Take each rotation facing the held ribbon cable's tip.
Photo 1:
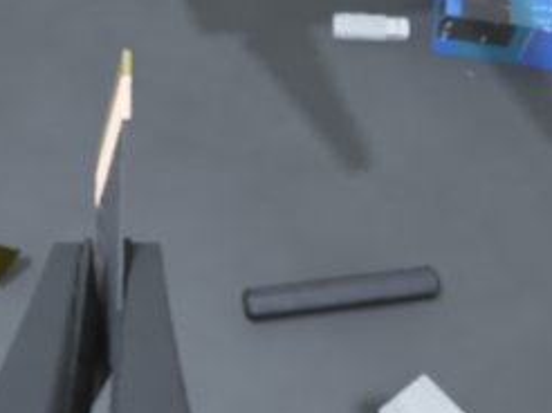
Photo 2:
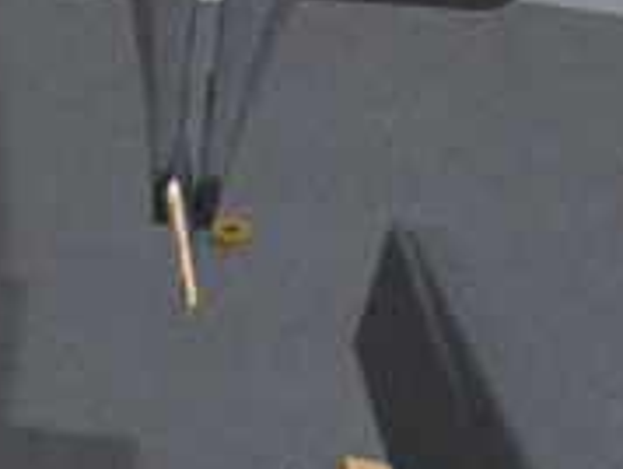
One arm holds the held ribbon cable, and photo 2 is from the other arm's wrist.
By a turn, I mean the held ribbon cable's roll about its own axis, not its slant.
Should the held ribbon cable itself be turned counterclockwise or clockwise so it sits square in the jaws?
clockwise
